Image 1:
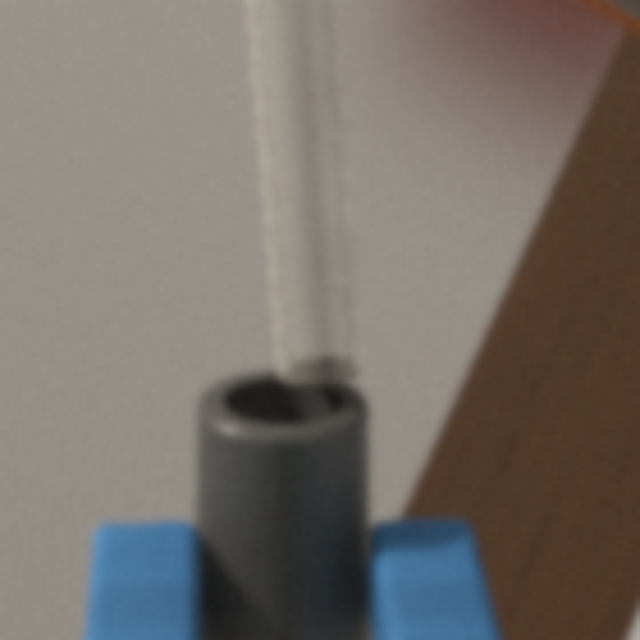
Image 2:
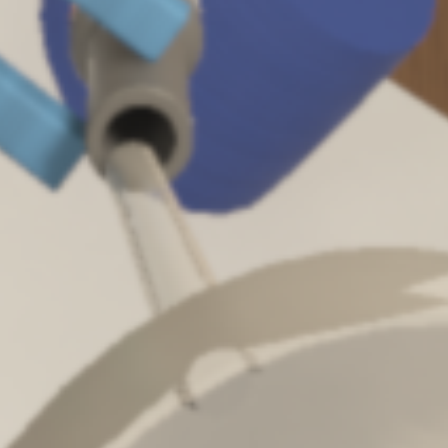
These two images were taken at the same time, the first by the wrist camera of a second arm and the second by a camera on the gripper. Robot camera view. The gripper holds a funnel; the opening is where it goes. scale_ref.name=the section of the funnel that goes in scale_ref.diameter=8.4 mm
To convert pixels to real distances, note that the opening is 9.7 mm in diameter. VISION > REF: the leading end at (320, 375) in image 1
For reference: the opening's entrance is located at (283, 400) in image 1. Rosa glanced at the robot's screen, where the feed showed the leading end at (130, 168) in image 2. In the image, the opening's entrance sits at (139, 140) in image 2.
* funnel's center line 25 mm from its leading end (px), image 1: (296, 48)
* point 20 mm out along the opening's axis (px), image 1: (283, 139)
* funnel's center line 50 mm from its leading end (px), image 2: (219, 384)
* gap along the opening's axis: 2 mm
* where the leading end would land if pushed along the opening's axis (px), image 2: (130, 164)
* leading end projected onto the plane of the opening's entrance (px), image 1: (320, 395)
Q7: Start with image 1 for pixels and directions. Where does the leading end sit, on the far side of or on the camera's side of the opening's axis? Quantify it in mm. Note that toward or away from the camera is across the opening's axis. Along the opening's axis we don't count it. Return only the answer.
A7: far side, 1 mm
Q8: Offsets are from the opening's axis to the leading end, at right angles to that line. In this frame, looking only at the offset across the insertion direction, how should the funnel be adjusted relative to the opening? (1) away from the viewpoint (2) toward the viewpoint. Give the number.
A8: 2
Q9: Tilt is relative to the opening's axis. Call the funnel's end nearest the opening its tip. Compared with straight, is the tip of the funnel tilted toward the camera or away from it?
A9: The tip is tilted 8.8° toward the camera.
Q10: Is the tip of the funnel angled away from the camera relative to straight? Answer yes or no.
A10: no
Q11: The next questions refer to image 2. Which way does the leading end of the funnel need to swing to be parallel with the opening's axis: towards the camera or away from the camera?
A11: away
